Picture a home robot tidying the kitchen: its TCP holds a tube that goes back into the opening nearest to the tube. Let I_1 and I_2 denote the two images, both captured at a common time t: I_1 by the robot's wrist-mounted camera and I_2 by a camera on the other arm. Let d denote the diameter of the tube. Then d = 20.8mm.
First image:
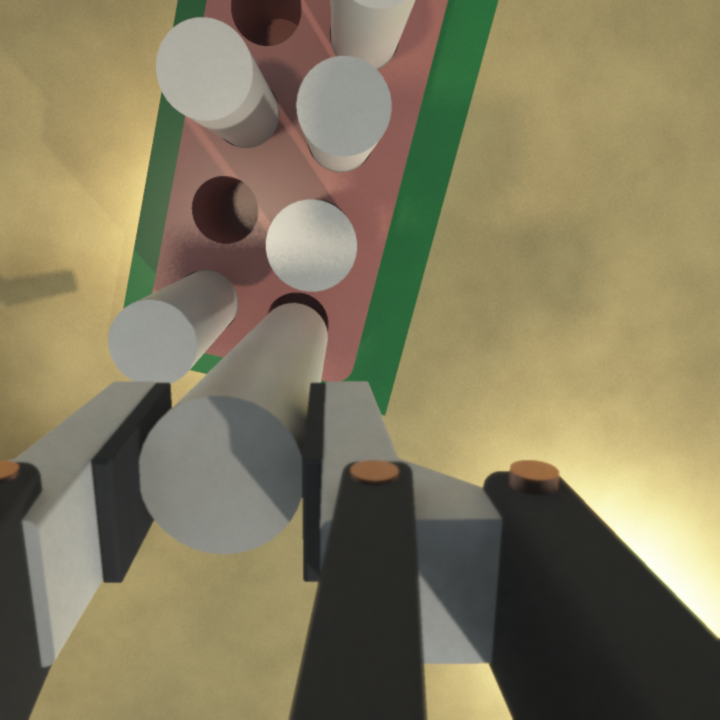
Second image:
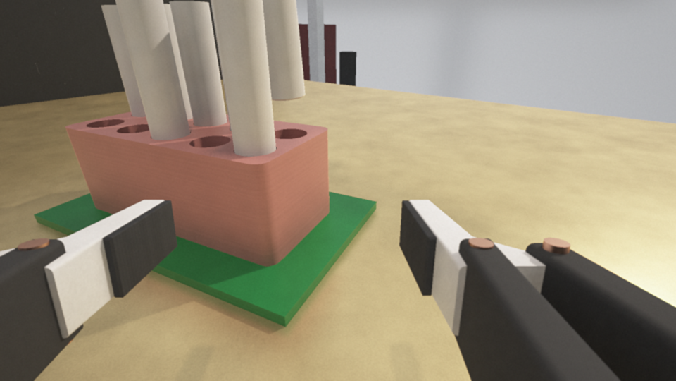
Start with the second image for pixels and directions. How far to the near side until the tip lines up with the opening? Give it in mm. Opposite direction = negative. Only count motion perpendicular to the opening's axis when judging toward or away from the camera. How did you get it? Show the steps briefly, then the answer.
Tip at (286,97), opening at (288,133)
Gap along the axis ≈ 20.8 mm
Pushed straight in, it lands at (289,133)
Its miss has a component of 0.1 px to the far side
Scale that way ≈ 0.48 px/mm
Offset = 0.1 / 0.48 = 0.2 mm
Answer: 0.2

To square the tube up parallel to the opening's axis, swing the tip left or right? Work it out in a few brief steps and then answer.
Tip at (286,97)
30 mm back along its center line: (279,38)
If it were straight, that would be at (282,38)
The difference has a component of 3.1 px left
At about 1.93 px/mm, that's 3.1 / 1.93 = 1.6 mm
Its rear end leans asin(1.6 / 30) = 3° that way, so its tip points right
Answer: Left
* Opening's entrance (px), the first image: (296,324)
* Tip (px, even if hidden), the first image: (293,336)
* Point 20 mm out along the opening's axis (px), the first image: (293,335)
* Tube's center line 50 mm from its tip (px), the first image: (278,366)
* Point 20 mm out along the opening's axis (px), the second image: (286,99)
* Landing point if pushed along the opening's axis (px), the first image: (297,324)
